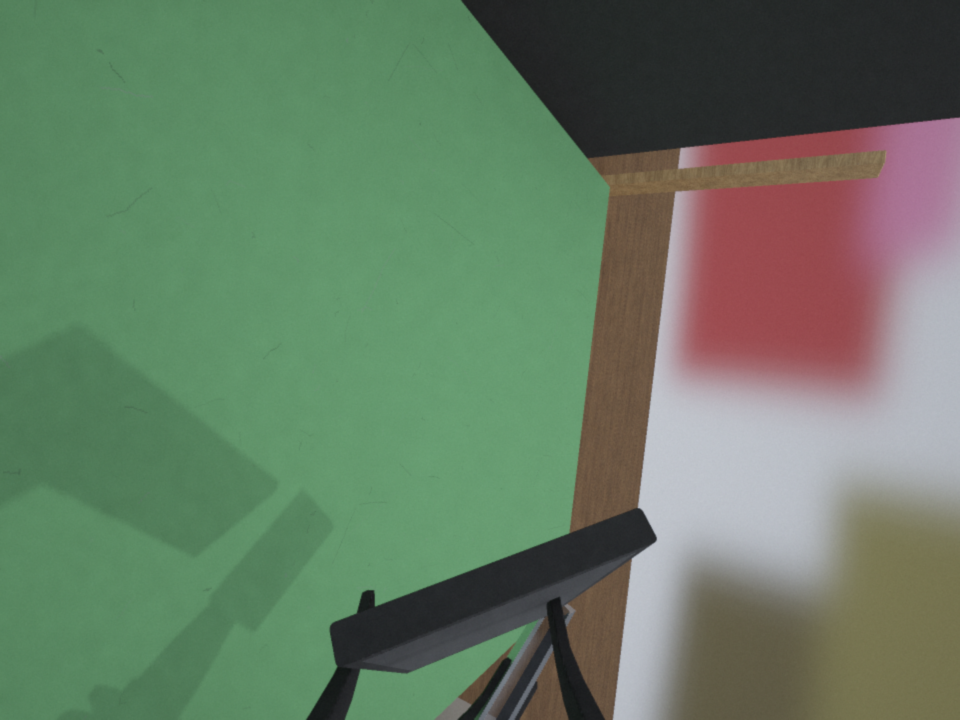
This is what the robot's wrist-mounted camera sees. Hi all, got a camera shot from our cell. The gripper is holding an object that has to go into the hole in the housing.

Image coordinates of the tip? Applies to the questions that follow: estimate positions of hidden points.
[479, 632]

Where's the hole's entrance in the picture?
[523, 673]

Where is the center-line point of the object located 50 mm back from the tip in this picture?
[484, 621]

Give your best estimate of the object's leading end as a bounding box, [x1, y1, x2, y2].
[399, 594, 555, 674]

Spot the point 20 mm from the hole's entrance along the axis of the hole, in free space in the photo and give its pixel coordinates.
[532, 668]

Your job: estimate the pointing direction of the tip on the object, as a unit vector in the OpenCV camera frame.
[-0.03, 0.53, 0.84]

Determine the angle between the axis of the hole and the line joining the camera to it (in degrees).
12.0°

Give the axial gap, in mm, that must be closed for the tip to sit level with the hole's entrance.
Can't tell exactly from nearly end-on: roughly 1 to 29 mm. A side view would settle it.

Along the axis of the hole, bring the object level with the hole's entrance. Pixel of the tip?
[475, 637]

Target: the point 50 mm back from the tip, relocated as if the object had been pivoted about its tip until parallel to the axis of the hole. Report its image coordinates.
[496, 611]

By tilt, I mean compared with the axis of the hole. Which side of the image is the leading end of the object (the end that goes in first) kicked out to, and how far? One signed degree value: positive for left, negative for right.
-5.0°

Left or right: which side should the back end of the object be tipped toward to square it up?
Right

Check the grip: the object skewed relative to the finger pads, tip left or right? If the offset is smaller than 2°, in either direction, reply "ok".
ok

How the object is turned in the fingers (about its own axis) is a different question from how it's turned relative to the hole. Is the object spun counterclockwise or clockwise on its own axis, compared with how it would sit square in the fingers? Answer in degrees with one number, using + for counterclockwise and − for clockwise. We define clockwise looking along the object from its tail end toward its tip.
20.5

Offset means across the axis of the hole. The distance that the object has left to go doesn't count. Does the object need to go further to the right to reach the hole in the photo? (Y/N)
Y

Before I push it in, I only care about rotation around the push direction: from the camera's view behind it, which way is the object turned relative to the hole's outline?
Clockwise

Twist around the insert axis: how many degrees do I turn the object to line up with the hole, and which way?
33.2°, counterclockwise

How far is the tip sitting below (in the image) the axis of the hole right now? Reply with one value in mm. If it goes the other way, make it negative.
-13.6

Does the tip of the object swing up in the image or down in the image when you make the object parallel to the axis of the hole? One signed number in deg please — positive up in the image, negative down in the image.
-3.8

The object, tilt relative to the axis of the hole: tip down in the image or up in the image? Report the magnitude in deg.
Up, 3.8°
